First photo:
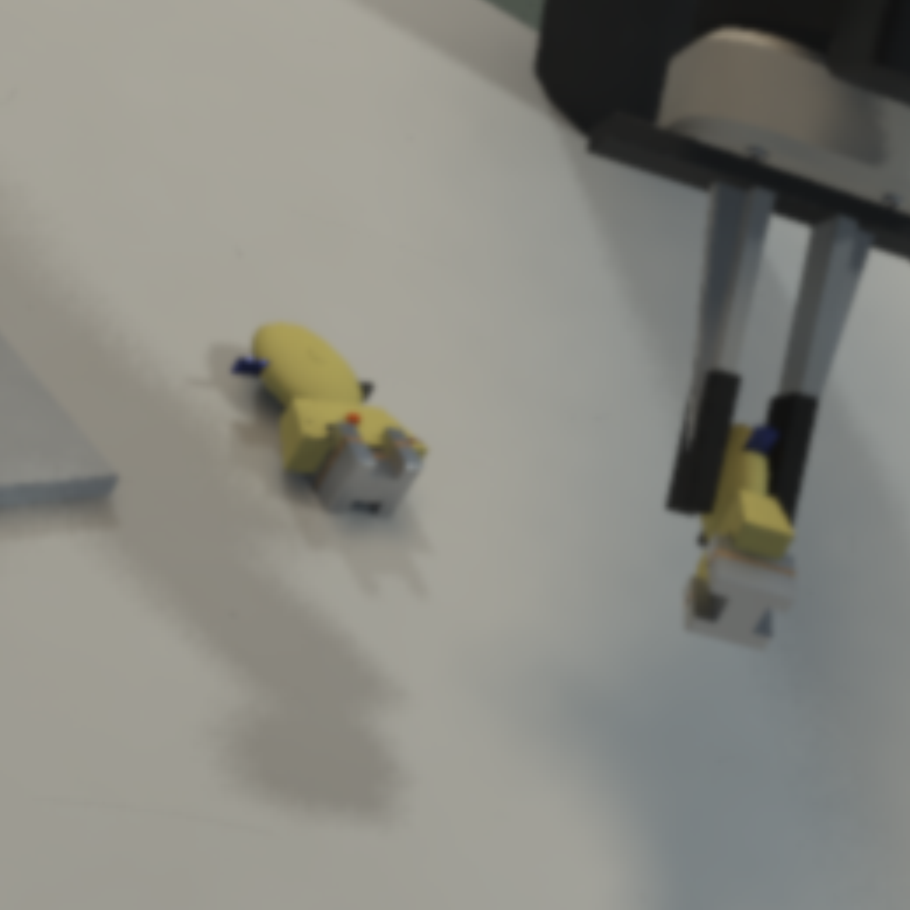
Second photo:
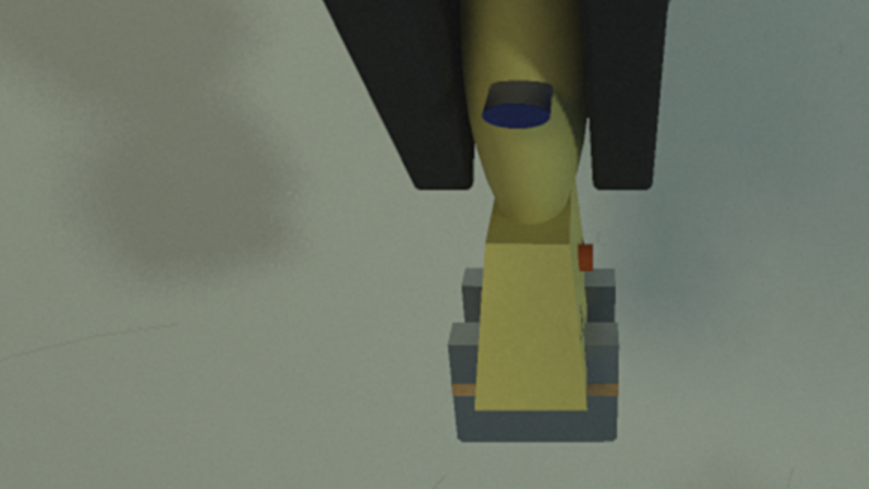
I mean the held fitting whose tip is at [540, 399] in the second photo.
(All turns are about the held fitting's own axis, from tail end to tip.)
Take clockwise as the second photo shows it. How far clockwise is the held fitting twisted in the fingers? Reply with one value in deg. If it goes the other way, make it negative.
-2
